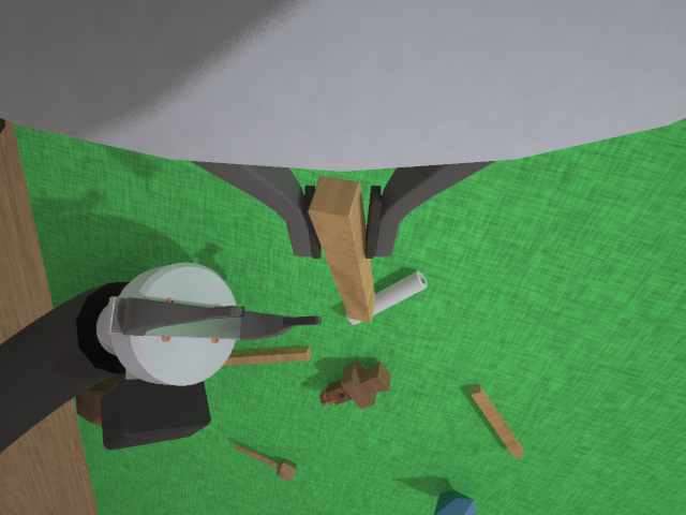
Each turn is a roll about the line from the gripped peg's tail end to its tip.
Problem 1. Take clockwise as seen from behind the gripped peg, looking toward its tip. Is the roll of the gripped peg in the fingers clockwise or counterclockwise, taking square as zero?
Clockwise

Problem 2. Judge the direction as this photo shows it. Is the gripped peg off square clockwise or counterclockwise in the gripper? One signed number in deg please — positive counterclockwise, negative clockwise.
-15
